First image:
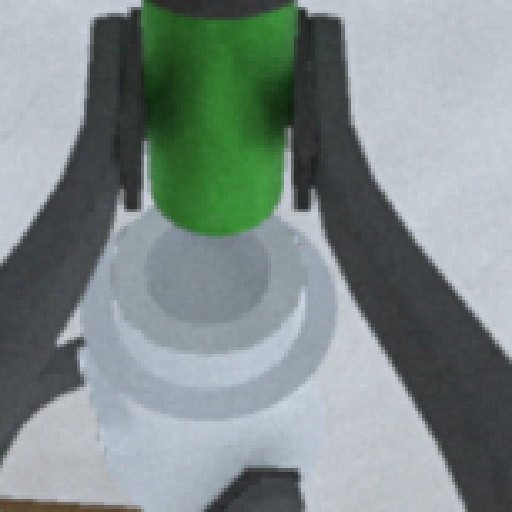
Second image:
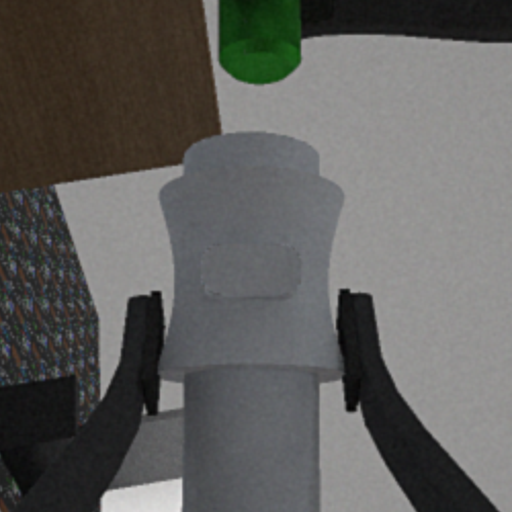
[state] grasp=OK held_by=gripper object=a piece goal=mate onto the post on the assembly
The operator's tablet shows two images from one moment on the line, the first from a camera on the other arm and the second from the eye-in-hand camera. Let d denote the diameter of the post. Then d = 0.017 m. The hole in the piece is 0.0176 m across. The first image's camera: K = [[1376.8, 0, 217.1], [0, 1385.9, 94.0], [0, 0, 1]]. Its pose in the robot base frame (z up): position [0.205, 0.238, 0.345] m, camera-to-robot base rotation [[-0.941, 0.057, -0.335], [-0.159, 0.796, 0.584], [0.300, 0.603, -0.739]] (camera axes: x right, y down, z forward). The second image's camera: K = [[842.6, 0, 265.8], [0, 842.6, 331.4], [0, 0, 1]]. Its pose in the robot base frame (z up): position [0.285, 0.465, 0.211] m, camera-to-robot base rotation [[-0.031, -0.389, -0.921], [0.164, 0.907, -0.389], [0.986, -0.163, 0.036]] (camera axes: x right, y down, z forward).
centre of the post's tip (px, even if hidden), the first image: (216, 191)
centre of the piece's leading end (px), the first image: (207, 269)
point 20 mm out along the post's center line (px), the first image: (214, 282)
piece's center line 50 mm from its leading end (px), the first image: (211, 439)
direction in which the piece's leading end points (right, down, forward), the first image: [-0.01, -0.65, -0.76]
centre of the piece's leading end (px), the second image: (251, 158)
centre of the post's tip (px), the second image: (260, 69)
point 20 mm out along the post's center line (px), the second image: (261, 161)
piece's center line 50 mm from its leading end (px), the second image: (251, 410)
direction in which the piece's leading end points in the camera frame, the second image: [0.00, -0.98, 0.17]
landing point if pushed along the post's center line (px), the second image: (250, 68)
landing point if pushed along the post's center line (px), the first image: (208, 180)

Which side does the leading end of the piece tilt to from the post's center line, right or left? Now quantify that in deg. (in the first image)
left, 1°

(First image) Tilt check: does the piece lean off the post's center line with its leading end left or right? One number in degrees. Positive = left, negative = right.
1

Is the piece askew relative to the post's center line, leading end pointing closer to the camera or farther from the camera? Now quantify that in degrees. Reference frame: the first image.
closer, 1°

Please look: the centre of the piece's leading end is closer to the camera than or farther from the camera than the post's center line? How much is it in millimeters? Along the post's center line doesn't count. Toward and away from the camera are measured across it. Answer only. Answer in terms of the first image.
farther, 1.8 mm

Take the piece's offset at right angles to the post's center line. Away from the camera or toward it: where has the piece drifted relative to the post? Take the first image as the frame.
Away from it

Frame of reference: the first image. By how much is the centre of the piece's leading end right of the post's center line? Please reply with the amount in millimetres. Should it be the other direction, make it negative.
-1.0

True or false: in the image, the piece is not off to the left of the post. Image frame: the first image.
False
